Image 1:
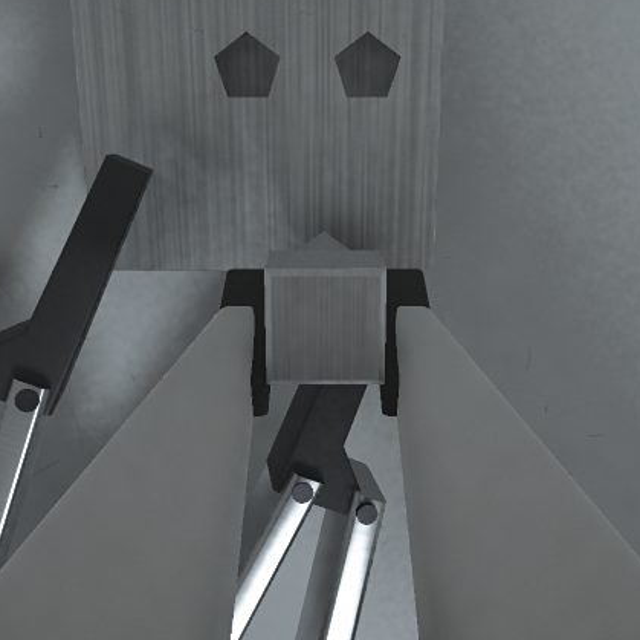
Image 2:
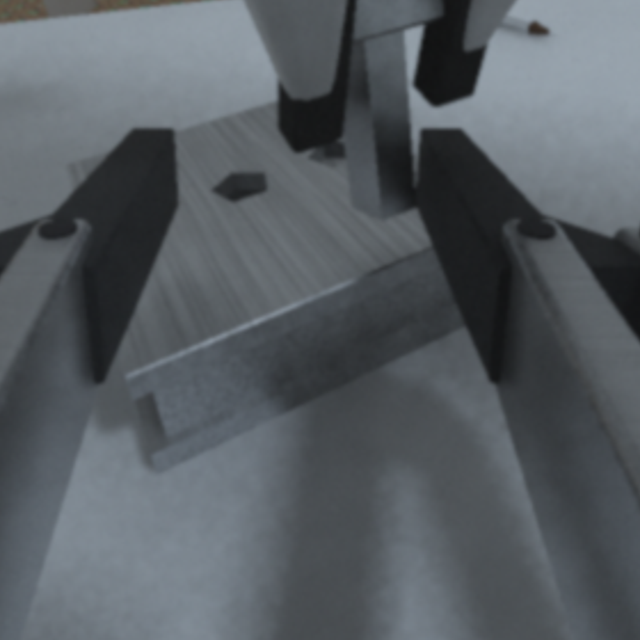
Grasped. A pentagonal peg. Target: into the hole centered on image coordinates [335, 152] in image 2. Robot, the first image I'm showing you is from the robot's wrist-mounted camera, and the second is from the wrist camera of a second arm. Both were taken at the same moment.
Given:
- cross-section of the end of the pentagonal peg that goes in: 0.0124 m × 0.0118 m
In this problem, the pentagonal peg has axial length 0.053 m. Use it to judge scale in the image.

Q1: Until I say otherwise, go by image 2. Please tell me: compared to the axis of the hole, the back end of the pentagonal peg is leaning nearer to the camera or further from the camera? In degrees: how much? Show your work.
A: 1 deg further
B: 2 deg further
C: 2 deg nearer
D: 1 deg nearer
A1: Leading end at (384,204)
30 mm back along its center line: (371,57)
If it were straight, that would be at (372,59)
The difference has a component of 2.6 px further from the camera
At about 2.06 px/mm, that's 2.6 / 2.06 = 1.3 mm
Its back end leans asin(1.3 / 30) = 2° that way, so its leading end points nearer to the camera
Final answer: B

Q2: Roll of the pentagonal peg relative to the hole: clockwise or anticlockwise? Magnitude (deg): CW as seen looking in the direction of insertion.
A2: 0 deg

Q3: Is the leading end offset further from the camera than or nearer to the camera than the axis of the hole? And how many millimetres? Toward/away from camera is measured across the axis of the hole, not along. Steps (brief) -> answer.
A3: Leading end at (384,204), hole at (335,152)
Gap along the axis ≈ 10.1 mm
Pushed straight in, it lands at (388,246)
Its miss has a component of 96.2 px nearer to the camera
Scale that way ≈ 2.37 px/mm
Offset = 96.2 / 2.37 = 40.6 mm
Final answer: 40.6 mm nearer
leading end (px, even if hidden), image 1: (323,260)
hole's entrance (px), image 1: (367,68)
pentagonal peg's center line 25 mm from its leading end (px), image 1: (324,286)
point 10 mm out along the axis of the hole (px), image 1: (369,67)
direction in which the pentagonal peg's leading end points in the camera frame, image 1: [-0.01, -0.22, 0.97]
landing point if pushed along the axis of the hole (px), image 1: (324,250)

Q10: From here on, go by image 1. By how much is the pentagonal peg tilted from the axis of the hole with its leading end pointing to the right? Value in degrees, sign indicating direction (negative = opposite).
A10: -1
